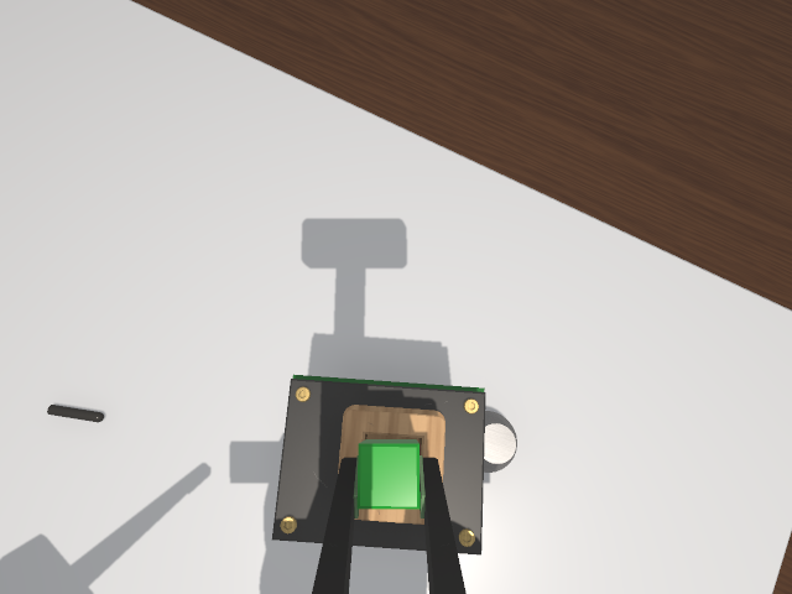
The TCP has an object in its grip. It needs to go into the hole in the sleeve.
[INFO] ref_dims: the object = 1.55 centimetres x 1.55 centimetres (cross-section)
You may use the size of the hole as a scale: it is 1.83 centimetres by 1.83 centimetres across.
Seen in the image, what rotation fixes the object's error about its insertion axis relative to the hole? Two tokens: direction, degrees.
clockwise 4
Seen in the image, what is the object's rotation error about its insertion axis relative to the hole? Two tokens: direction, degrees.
anticlockwise 4
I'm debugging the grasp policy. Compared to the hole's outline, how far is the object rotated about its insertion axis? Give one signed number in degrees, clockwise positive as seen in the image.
-4°
